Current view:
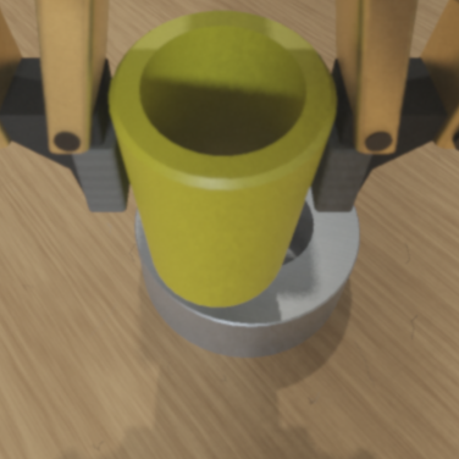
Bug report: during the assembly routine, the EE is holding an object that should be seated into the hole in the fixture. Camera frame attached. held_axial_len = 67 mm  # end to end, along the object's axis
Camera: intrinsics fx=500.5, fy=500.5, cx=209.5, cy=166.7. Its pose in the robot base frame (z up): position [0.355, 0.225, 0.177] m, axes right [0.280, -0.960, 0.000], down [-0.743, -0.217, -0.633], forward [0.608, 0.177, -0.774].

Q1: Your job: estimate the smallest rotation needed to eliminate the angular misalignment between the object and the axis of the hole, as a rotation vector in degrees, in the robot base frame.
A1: [-2, 8, 0]

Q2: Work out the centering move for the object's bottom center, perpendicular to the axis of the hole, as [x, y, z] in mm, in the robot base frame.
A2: [27.0, -7.6, 0.0]

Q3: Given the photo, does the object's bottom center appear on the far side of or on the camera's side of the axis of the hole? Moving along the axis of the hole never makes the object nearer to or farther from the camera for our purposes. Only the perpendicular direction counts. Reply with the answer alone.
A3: Camera's side

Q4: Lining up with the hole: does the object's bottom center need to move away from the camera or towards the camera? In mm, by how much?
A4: Away, 25 mm

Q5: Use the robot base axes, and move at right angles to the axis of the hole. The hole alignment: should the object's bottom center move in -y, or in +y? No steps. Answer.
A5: -y

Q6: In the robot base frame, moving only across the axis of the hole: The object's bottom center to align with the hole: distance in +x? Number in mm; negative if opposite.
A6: 27

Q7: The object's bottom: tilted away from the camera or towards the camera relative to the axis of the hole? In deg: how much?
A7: Away, 9 degrees

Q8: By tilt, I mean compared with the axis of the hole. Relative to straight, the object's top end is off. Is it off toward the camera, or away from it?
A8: toward

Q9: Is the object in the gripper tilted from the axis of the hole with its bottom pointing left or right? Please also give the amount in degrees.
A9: Left, 1 degree
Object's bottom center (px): [217, 239]
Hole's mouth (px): [258, 219]
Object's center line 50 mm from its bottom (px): [220, 141]
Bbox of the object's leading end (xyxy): [149, 180, 285, 306]
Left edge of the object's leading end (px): [150, 232]
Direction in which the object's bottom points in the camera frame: [0.00, 0.51, 0.86]
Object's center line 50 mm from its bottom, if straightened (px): [220, 112]
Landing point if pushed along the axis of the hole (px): [216, 280]
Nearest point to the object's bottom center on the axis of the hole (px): [264, 173]
